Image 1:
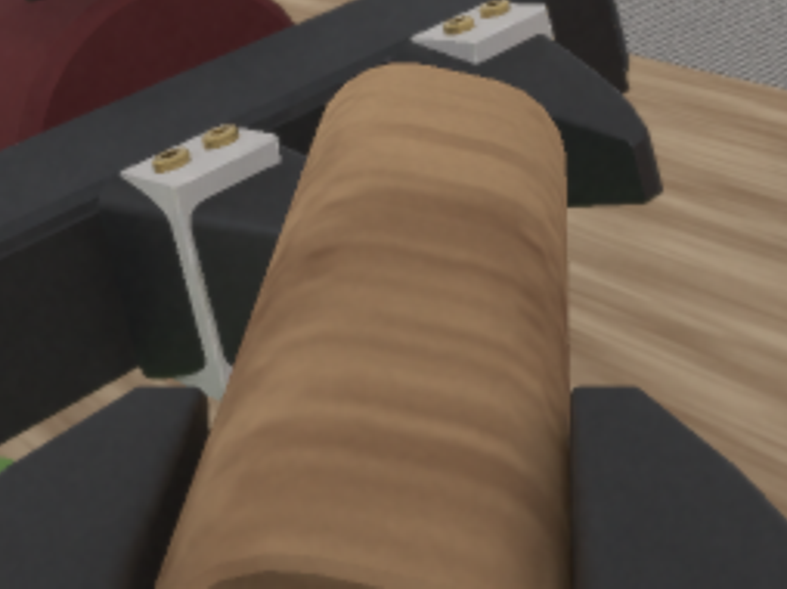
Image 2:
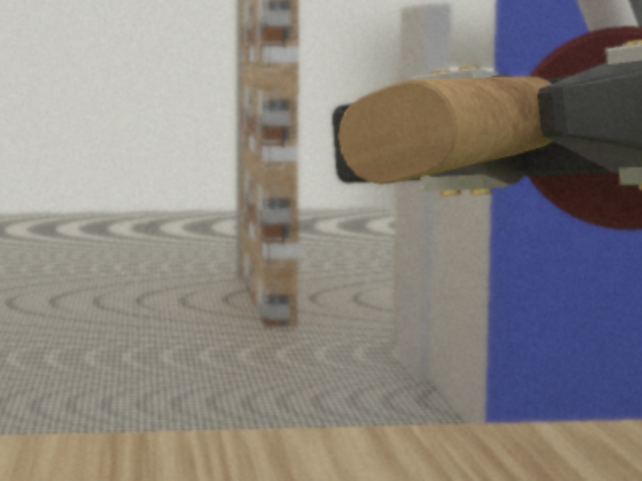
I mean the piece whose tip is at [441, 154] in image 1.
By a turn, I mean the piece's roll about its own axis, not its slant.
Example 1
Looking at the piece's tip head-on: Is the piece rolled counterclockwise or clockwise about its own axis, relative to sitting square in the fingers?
counterclockwise
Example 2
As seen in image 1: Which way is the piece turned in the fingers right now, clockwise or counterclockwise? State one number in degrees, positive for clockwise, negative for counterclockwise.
13
